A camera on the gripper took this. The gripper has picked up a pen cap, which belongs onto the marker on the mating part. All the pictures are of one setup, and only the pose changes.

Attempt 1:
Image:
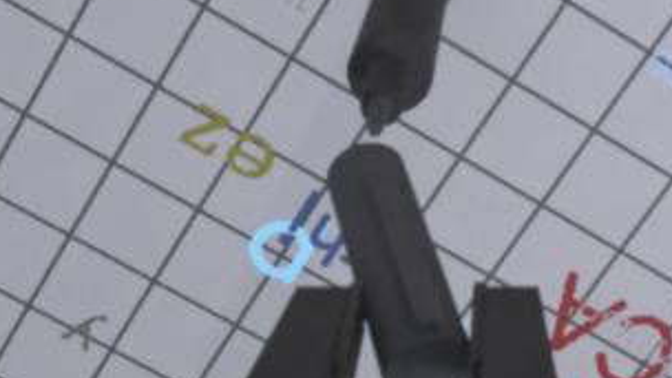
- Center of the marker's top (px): [374, 130]

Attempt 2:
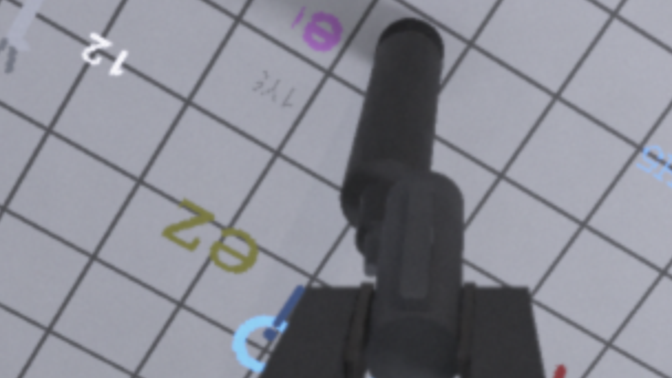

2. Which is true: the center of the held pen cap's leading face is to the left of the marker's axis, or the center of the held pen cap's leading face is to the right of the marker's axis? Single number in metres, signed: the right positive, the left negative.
0.0064
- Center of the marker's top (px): [371, 270]

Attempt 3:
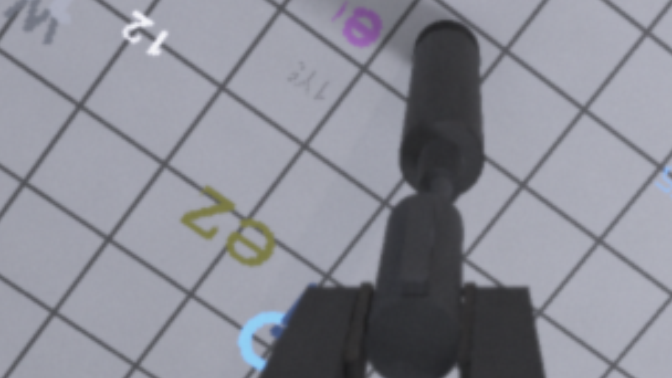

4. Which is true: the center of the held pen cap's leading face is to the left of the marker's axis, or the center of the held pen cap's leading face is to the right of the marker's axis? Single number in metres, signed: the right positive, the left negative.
-0.0019
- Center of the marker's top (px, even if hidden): [439, 209]
